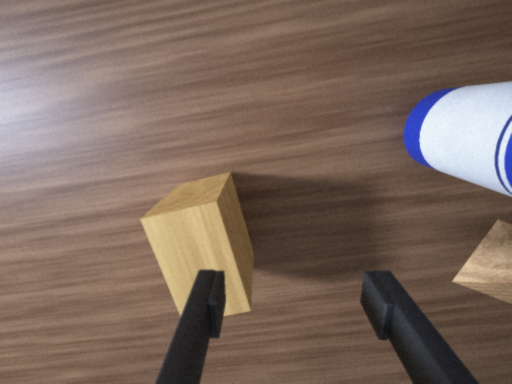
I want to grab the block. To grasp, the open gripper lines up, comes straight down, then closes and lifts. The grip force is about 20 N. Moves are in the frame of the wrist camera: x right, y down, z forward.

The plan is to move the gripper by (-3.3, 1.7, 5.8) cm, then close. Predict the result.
It's held firmly, and lifts cleanly.

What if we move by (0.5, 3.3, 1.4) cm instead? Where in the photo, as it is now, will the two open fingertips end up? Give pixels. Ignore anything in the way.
(242, 361) and (358, 362)

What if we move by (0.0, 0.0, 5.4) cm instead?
(237, 249) and (320, 249)

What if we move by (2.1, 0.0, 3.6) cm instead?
(279, 257) and (374, 257)

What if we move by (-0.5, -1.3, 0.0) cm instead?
(208, 244) and (344, 245)
